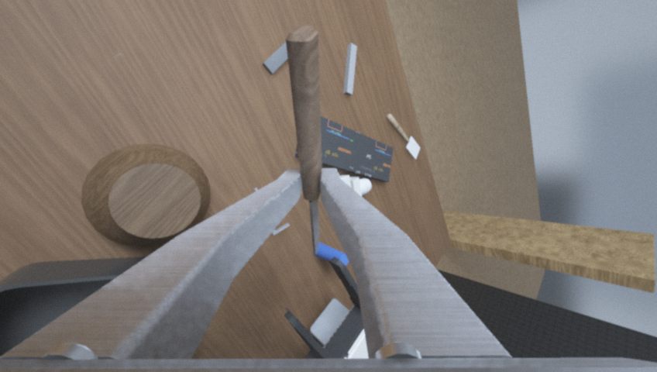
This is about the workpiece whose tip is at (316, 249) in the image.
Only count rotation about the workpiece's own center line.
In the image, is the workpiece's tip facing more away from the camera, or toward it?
away

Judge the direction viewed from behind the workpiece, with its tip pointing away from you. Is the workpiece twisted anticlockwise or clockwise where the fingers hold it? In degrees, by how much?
11° clockwise

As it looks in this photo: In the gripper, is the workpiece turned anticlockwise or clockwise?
clockwise

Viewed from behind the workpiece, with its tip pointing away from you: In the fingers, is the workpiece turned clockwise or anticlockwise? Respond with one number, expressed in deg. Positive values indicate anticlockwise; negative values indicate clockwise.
-11
